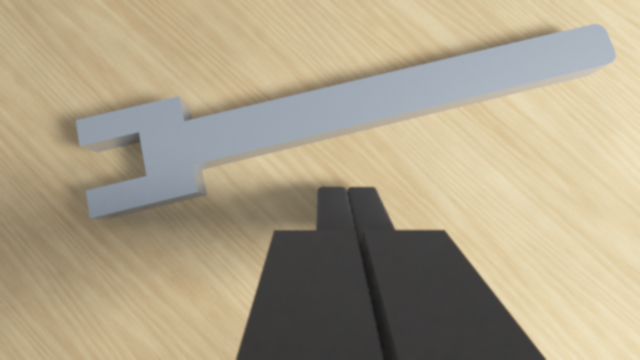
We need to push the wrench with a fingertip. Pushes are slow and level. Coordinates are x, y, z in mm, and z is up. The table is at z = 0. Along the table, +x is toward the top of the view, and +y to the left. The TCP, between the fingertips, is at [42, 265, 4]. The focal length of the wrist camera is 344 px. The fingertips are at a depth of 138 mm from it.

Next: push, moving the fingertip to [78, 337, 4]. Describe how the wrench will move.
It slides, and turns clockwise by about 15° (seen from above).

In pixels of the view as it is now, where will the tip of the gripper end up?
[174, 120]
